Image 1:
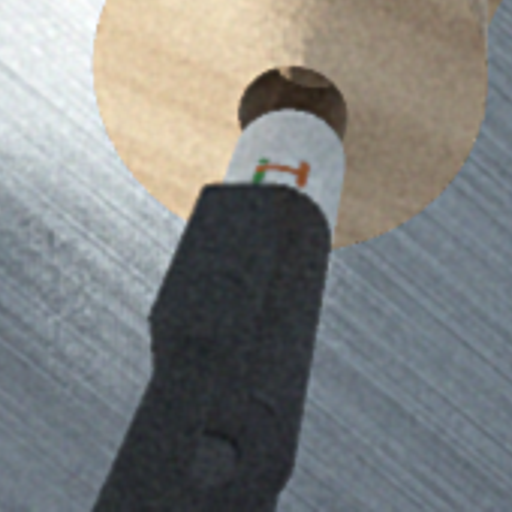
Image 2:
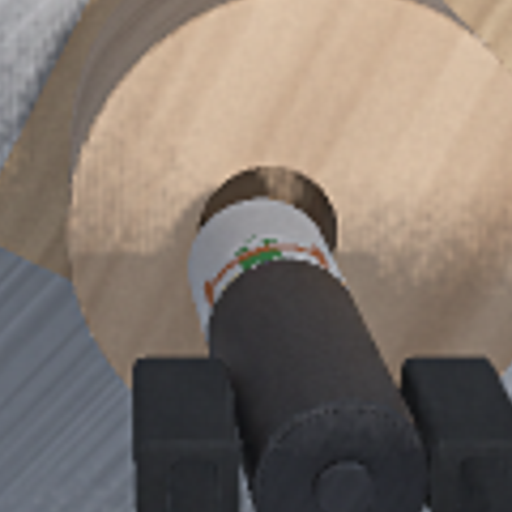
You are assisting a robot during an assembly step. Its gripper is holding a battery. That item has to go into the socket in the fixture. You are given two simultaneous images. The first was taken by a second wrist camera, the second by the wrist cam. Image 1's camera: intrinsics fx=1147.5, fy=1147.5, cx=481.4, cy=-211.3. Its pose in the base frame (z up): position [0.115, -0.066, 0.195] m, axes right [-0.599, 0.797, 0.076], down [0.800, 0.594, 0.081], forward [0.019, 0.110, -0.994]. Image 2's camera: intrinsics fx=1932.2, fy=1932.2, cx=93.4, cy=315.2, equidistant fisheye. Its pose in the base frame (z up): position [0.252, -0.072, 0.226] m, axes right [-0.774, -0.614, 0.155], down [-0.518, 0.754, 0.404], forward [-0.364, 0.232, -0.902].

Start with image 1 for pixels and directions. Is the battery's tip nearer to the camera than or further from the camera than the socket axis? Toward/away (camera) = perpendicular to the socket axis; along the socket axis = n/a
further

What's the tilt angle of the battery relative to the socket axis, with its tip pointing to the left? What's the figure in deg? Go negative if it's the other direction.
+1

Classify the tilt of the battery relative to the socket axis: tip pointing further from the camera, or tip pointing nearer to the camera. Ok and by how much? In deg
further, 4 degrees

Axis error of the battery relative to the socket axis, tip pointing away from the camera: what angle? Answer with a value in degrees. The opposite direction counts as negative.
+4
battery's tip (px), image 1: [289, 160]
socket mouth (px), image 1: [293, 115]
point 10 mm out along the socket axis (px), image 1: [280, 156]
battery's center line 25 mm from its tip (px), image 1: [258, 277]
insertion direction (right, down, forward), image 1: [0.00, -0.24, 0.97]
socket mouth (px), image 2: [268, 234]
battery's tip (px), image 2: [257, 265]
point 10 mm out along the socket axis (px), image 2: [276, 263]
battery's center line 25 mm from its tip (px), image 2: [294, 360]
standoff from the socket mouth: 8 mm
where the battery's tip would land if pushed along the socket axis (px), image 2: [251, 241]
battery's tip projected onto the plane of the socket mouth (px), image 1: [299, 127]

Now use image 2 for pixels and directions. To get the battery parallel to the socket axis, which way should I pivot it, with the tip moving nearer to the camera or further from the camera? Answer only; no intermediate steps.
further

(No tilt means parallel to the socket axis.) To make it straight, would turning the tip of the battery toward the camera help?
No

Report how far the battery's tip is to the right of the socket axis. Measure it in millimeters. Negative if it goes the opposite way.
-2

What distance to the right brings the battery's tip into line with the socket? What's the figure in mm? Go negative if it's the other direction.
+2
